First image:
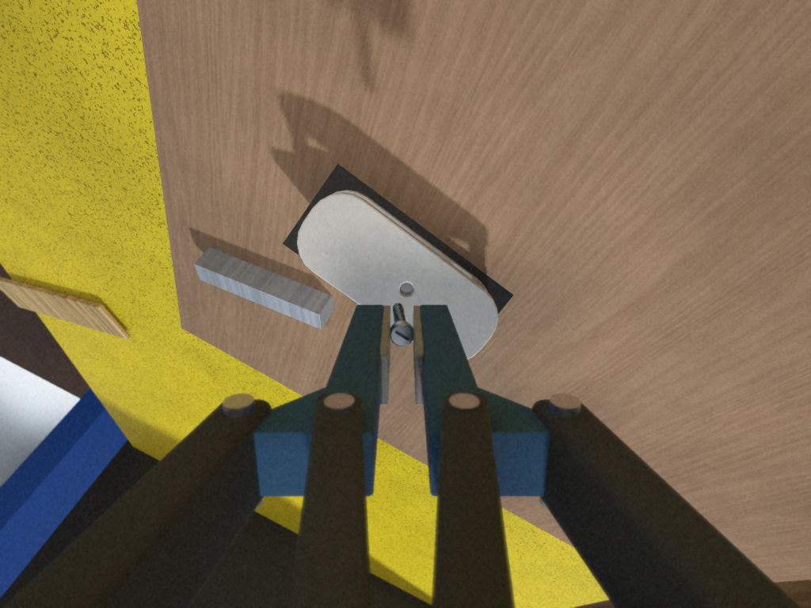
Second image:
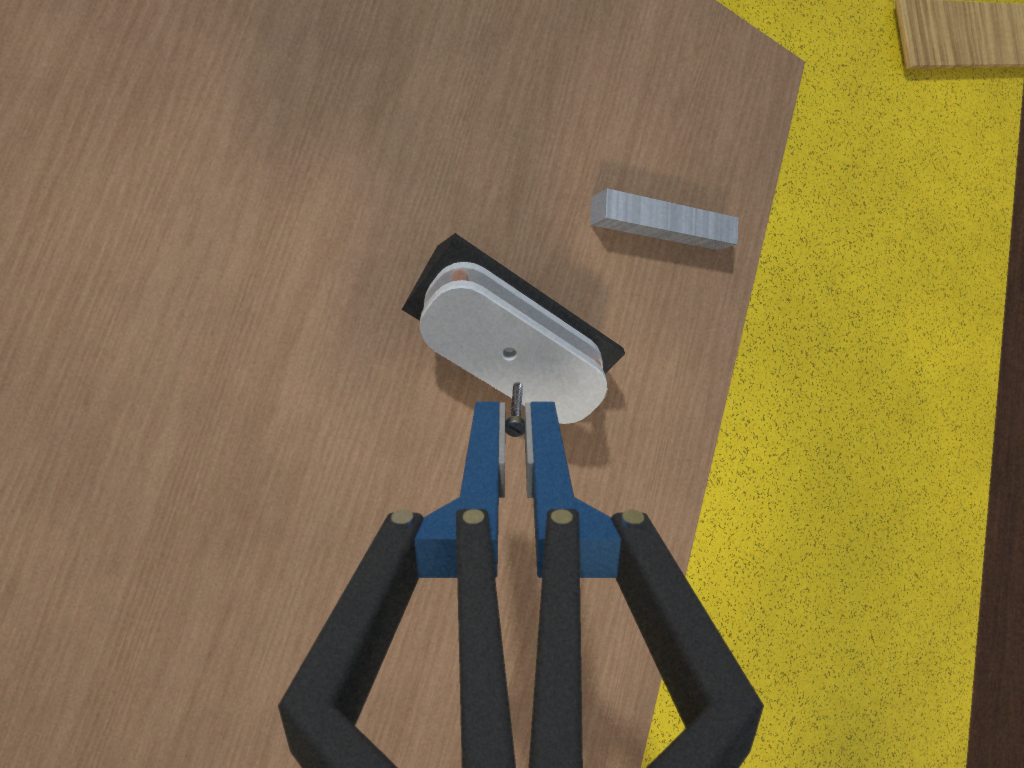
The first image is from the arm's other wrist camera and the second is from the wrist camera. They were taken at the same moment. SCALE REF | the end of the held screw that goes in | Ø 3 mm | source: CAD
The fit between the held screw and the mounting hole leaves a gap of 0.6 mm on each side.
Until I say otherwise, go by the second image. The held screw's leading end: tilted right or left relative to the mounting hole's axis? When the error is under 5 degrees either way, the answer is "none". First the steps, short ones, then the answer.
Leading end at [517, 385]
20 mm back along its center line: [515, 424]
If it were straight, that would be at [518, 426]
The difference has a component of 3.4 px left
At about 3.58 px/mm, that's 3.4 / 3.58 = 0.9 mm
Its tail end leans asin(0.9 / 20) = 3° that way, so its leading end points right
Final answer: none
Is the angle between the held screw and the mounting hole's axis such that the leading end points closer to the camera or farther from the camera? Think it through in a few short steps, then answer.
If it were straight, the held screw would be seen about 35° from end-on
It's seen about 33° from end-on
Its tail end leans 35 - 33 = 2° closer to the camera, so its leading end points farther from the camera
Final answer: farther
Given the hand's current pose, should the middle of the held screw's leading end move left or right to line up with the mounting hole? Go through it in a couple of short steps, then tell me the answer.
Leading end at [517, 385], mounting hole at [509, 354]
Gap along the axis ≈ 19.1 mm
Pushed straight in, it lands at [517, 352]
Its miss has a component of 8.0 px right
Scale that way ≈ 3.06 px/mm
Offset = 8.0 / 3.06 = 2.6 mm
Final answer: left
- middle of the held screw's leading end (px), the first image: [398, 307]
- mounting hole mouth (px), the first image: [406, 289]
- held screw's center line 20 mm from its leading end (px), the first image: [401, 332]
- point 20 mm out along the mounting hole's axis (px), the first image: [407, 306]
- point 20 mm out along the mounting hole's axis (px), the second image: [509, 388]
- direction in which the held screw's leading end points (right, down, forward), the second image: [0.05, -0.54, 0.84]
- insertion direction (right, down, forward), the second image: [0.00, -0.56, 0.83]
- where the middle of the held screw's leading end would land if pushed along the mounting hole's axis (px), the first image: [398, 291]
